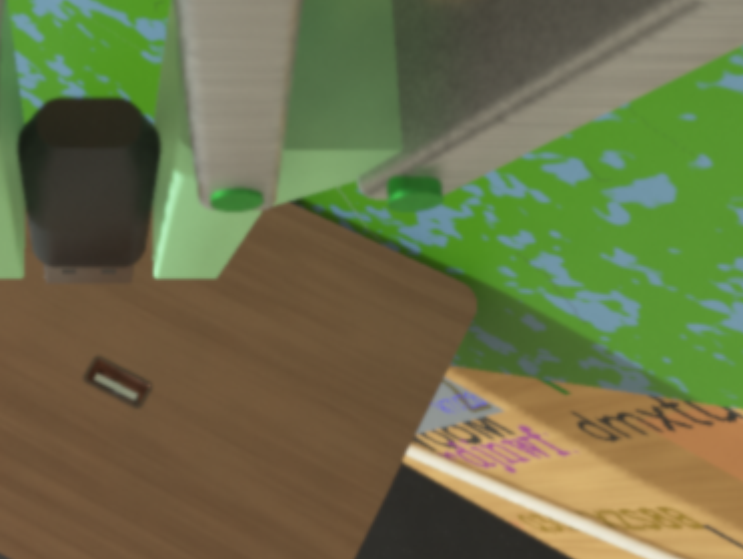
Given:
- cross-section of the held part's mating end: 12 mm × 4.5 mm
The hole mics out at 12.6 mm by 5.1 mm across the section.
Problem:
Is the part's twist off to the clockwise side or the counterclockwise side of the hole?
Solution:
counterclockwise
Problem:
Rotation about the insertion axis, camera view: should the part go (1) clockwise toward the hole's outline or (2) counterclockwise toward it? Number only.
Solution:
1
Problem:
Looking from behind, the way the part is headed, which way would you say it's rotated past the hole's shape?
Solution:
Counterclockwise.
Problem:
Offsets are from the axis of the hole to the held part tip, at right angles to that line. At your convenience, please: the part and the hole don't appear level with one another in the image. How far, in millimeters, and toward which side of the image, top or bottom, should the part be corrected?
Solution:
Toward the top, 3 mm
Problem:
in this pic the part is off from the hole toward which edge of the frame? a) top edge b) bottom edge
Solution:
b
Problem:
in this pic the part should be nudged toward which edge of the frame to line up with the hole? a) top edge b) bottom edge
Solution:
a
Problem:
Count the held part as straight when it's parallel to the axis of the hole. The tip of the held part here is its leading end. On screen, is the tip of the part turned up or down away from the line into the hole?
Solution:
up
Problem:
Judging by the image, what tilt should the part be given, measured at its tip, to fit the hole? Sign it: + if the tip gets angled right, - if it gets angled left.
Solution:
6°
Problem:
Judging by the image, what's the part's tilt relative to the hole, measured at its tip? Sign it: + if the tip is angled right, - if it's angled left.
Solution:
-6°
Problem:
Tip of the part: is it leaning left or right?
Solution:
Left.
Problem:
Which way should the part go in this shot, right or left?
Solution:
It should go left.
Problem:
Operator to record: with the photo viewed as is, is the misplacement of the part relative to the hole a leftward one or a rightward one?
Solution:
Rightward
